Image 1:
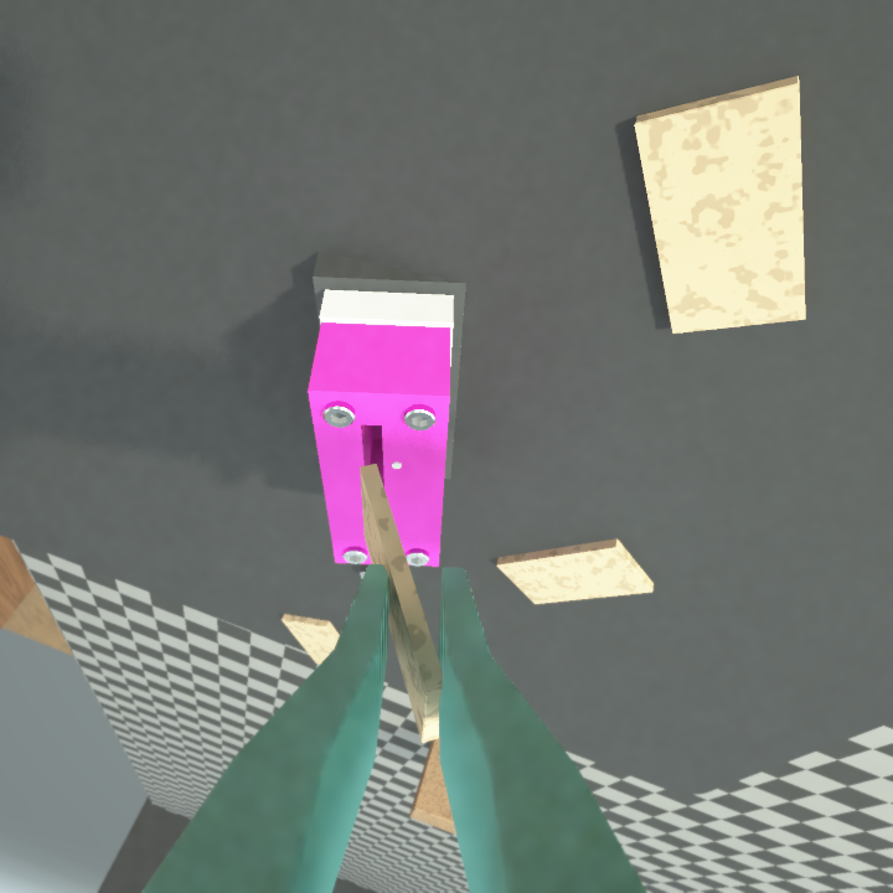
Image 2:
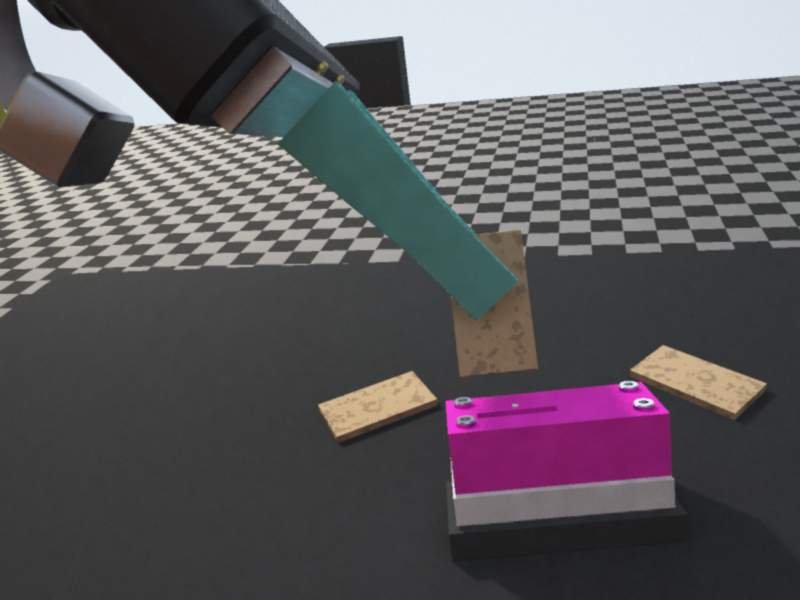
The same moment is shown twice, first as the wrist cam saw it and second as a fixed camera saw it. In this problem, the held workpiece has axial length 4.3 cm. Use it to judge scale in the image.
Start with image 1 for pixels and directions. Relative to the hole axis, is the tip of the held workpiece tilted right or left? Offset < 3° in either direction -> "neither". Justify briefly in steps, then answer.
Tip at [369, 502]
30 mm back along its center line: [411, 643]
If it were straight, that would be at [354, 650]
The difference has a component of 55.9 px right
At about 5.98 px/mm, that's 55.9 / 5.98 = 9.3 mm
Its tail end leans asin(9.3 / 30) = 18° that way, so its tip points left
=> Left
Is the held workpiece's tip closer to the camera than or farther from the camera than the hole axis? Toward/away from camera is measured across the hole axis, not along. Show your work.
Image 1: tip at [369, 502], hole at [373, 463]
Image 2: tip at [498, 372], hole at [517, 412]
Let g be the gap along the axis, d the offset away from image 1's camera, and s the offset to the right in image 1
s ≈ 0.0 mm
In image 1 it looks 7.5 mm out along the axis: 0.79 g + 0.61 d = 7.5
In image 2 it looks -4.5 mm across the axis (right is positive): 1.0 d + 0.01 s = -4.5
Solving: g = 13.0 mm, d = -4.5 mm
=> Closer
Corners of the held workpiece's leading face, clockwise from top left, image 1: [359, 466], [376, 462], [378, 533], [364, 536]
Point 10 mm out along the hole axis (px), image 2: [514, 381]
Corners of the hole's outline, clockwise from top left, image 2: [476, 413], [556, 405], [558, 410], [477, 418]
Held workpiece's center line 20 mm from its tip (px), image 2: [490, 307]
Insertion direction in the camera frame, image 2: [0.12, 0.97, 0.21]
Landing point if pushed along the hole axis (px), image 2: [502, 413]
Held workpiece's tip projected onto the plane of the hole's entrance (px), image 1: [375, 450]
